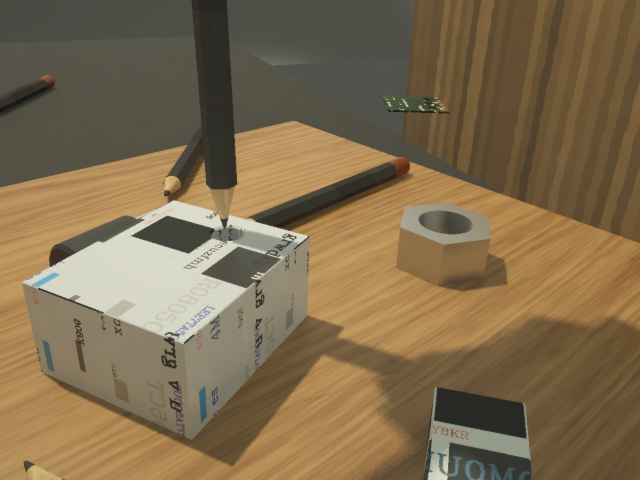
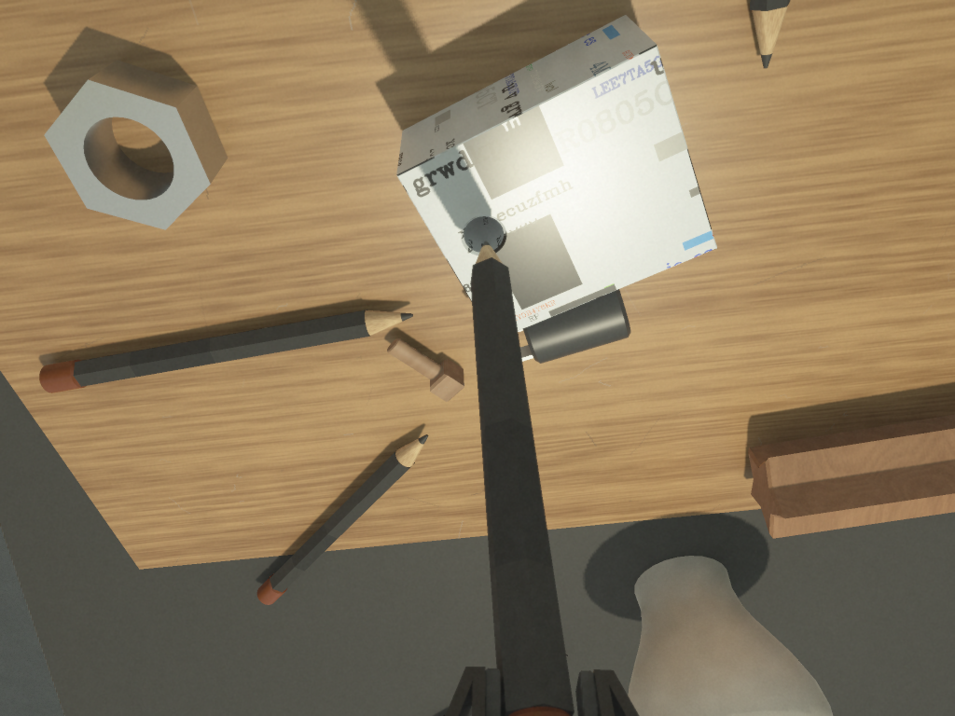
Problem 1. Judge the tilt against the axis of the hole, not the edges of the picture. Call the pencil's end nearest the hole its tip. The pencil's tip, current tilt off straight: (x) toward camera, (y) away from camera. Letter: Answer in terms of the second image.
x
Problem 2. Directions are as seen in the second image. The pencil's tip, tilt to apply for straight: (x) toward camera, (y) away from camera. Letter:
y
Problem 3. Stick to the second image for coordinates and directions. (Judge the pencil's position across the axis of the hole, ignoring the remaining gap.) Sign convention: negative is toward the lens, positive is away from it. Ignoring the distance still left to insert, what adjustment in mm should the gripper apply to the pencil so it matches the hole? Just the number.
-1.1
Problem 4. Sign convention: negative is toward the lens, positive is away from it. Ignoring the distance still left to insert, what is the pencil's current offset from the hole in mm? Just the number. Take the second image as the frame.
1.1
